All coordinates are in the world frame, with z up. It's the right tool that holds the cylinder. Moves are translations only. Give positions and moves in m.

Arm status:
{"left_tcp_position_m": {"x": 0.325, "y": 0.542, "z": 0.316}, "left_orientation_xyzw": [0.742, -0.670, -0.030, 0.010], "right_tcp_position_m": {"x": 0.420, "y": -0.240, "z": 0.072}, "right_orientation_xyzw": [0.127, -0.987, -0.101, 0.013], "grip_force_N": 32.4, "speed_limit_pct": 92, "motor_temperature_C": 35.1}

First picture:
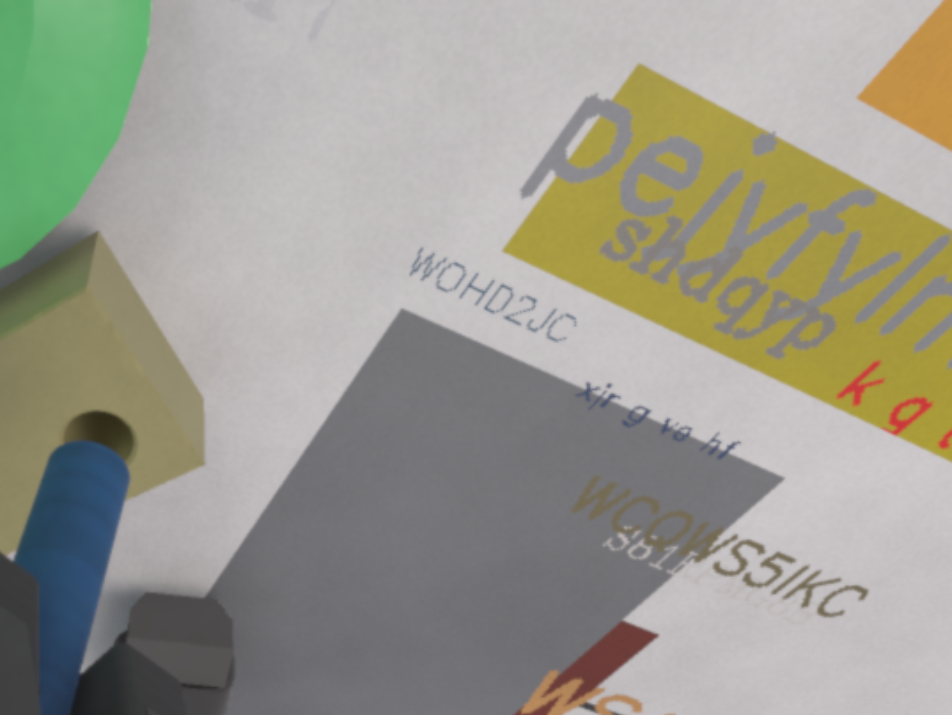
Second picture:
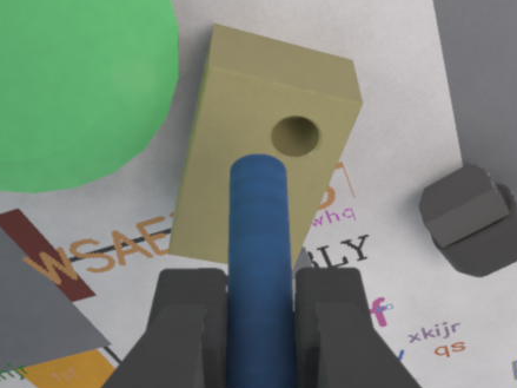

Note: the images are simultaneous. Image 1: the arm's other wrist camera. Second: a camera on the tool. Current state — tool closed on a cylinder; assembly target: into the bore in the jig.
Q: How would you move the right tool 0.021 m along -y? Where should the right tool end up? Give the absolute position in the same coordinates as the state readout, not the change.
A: {"x": 0.420, "y": -0.261, "z": 0.072}

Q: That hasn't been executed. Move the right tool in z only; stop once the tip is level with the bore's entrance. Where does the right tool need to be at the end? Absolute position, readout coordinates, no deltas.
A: {"x": 0.420, "y": -0.240, "z": 0.046}
